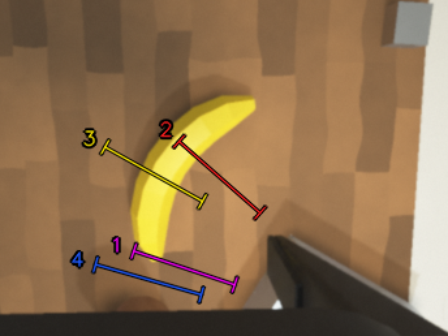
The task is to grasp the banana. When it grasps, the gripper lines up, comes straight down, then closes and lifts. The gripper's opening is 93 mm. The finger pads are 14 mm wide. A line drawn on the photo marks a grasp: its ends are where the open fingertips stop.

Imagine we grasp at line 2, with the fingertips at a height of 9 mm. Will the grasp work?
No.
